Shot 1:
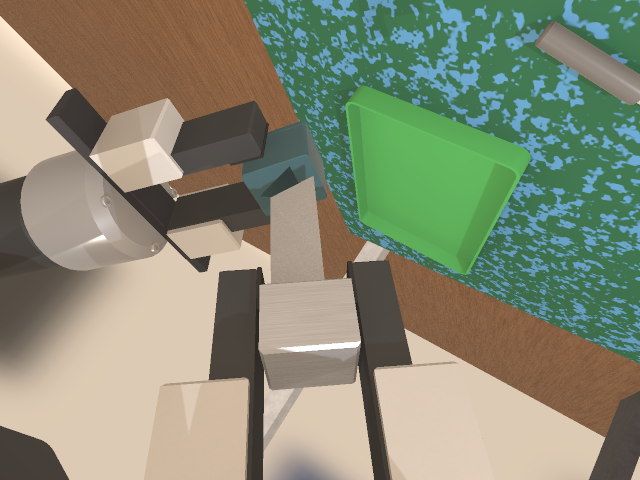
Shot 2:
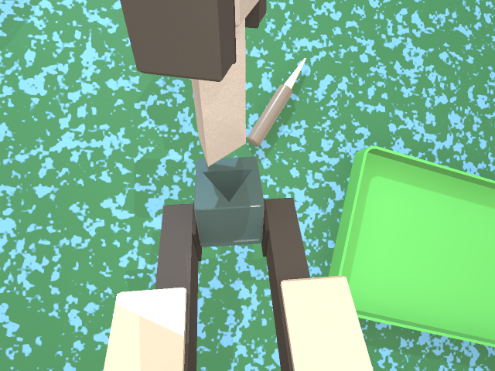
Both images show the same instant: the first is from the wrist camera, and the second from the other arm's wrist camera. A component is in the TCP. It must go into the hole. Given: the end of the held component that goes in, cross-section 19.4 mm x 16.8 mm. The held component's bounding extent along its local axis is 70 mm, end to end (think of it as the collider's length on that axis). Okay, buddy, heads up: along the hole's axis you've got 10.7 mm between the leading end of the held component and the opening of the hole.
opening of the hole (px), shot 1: (285, 187)
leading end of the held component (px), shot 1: (299, 195)
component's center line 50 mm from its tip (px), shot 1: (307, 308)
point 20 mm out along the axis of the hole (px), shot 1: (287, 223)
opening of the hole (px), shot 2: (227, 180)
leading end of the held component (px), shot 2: (217, 148)
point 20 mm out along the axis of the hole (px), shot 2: (225, 138)
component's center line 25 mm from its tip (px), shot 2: (212, 87)
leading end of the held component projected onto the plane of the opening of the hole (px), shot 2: (219, 169)
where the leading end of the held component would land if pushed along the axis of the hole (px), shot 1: (298, 177)
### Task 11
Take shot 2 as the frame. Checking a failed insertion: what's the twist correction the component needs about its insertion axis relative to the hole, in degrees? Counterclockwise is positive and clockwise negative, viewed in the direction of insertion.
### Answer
19°
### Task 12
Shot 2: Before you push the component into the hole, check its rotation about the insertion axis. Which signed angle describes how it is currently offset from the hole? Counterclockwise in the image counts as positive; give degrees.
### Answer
-19°
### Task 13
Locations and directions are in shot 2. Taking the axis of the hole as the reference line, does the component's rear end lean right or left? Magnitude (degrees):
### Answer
0°
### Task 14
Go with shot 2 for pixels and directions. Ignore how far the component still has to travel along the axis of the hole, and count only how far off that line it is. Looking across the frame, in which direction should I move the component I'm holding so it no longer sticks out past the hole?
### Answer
To the right.
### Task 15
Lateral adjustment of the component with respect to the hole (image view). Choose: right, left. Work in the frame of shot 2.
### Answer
Right
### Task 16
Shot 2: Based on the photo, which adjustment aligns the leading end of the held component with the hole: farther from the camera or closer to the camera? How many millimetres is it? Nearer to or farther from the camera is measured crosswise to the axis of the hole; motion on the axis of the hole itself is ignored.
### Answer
closer, 7 mm
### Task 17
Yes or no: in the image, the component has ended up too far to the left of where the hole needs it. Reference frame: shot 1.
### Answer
No
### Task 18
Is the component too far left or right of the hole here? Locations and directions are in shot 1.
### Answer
right
